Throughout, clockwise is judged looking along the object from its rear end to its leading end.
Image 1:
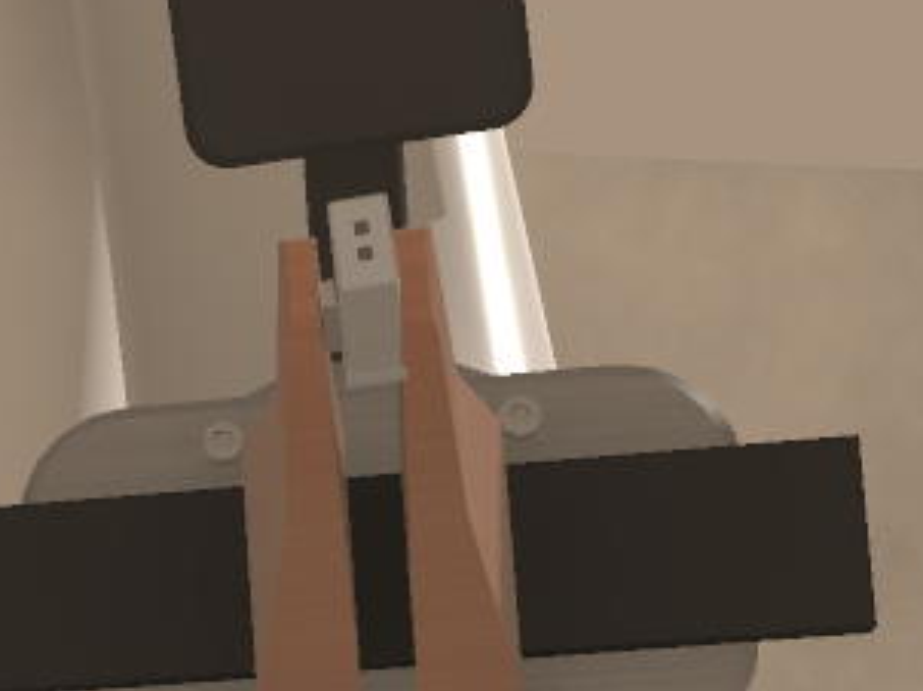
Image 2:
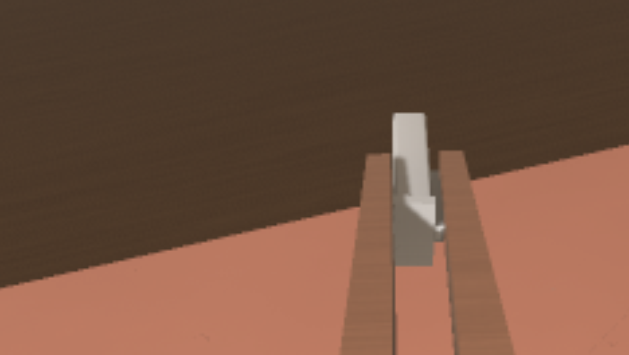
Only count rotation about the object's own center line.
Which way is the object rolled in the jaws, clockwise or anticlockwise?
clockwise
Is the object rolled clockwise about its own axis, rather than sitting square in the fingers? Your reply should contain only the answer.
yes
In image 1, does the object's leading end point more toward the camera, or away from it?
toward
